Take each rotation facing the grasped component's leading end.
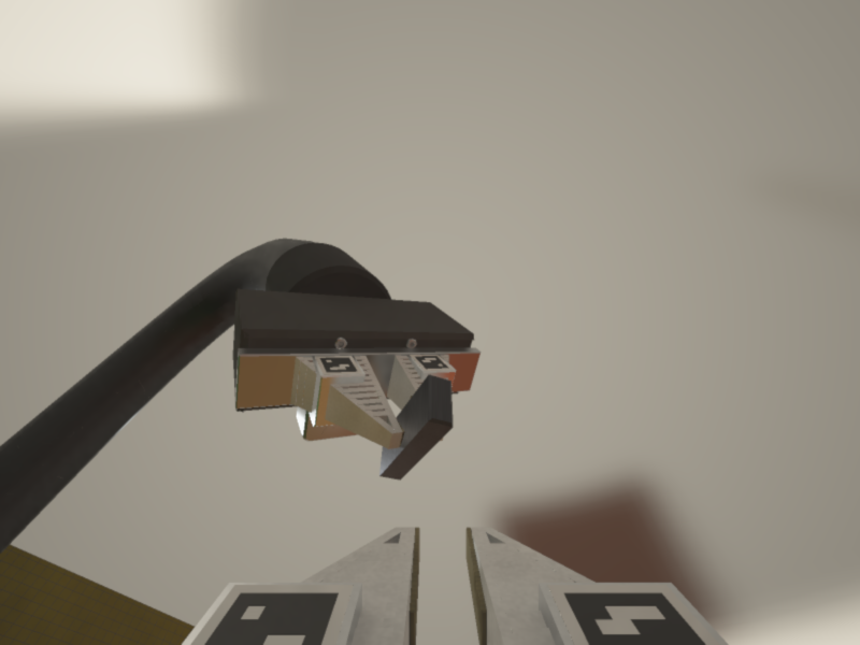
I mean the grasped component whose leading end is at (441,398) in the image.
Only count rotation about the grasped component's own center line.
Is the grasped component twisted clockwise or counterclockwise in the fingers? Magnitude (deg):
clockwise, 20°
